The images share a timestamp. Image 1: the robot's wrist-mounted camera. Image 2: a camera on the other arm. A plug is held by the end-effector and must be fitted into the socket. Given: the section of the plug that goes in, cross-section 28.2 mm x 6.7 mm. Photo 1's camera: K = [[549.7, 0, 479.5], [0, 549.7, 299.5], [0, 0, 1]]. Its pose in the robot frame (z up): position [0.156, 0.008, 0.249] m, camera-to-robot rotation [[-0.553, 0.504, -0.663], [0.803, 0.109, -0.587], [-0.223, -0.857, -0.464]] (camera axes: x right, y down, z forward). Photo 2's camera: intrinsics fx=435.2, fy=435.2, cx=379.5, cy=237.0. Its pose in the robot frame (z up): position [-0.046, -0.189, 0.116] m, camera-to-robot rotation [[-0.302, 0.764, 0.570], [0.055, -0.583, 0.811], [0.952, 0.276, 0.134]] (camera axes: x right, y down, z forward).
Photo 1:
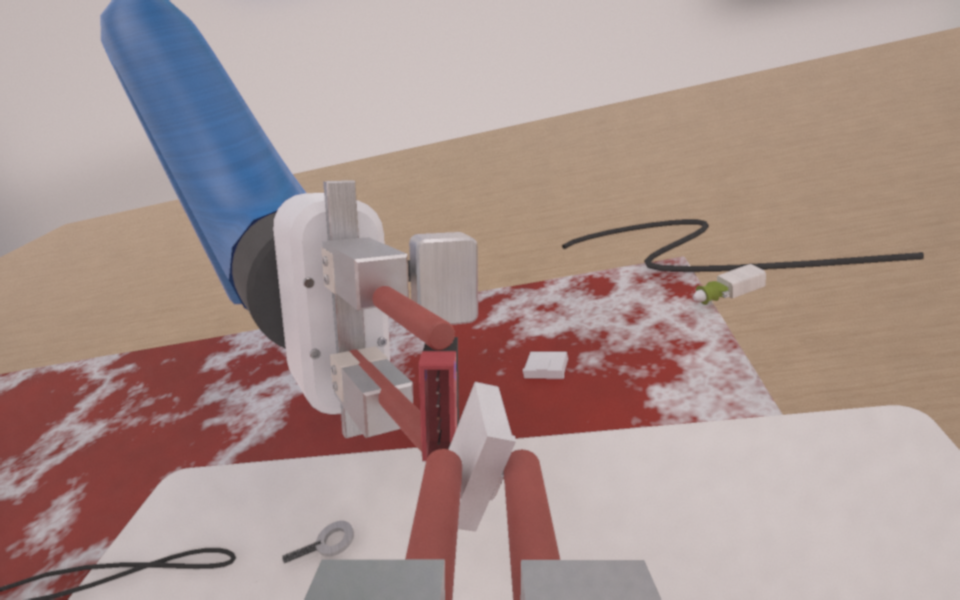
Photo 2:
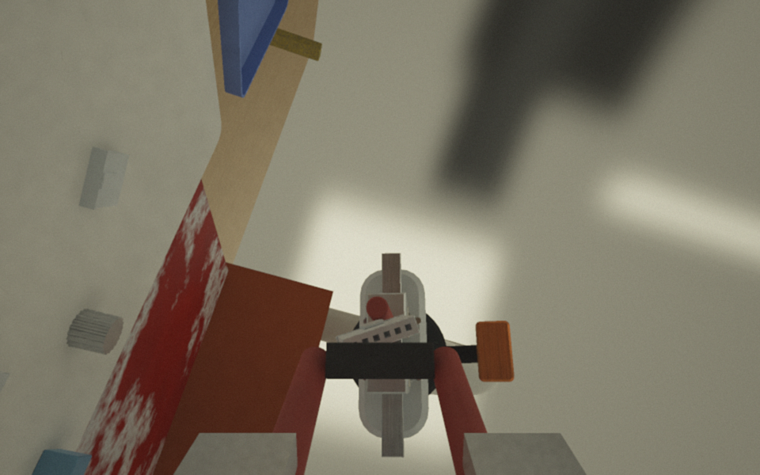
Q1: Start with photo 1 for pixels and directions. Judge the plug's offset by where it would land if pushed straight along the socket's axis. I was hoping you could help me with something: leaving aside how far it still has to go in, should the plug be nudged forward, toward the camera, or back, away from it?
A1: back
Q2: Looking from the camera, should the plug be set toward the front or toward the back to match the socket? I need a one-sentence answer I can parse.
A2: It should be set toward the back.
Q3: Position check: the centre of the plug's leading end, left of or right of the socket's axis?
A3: Right
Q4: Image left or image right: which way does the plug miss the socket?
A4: Image right
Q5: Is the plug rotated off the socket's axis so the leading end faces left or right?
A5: Left
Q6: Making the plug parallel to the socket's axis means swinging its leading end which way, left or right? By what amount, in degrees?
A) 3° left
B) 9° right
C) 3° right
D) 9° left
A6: B
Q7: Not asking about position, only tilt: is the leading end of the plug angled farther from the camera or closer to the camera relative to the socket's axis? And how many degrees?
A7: Closer, 9°
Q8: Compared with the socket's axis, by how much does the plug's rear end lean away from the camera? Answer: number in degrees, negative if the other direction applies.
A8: 9
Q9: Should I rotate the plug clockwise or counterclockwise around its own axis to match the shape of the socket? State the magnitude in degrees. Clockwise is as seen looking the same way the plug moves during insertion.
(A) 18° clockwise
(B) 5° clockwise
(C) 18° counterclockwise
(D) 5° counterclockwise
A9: C
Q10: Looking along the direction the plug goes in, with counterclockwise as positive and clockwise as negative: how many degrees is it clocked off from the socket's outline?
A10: -18°
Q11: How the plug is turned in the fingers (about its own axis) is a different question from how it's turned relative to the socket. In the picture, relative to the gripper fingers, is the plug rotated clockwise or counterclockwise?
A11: It's rotated clockwise.
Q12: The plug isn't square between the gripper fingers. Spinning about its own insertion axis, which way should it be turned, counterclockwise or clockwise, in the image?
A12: counterclockwise
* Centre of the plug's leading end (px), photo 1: x=470, y=424
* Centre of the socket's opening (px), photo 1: x=437, y=414
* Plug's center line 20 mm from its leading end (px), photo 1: x=479, y=475
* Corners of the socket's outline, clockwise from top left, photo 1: x=423, y=369, x=448, y=369, x=450, y=457, x=426, y=457
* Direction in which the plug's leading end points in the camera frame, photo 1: [-0.13, -0.43, 0.89]
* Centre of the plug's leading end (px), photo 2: x=381, y=336
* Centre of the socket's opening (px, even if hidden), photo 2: x=379, y=363
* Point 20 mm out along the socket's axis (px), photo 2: x=379, y=365
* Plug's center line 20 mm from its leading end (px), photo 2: x=373, y=333
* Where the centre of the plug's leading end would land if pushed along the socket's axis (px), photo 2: x=381, y=334
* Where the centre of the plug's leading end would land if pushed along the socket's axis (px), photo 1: x=470, y=412
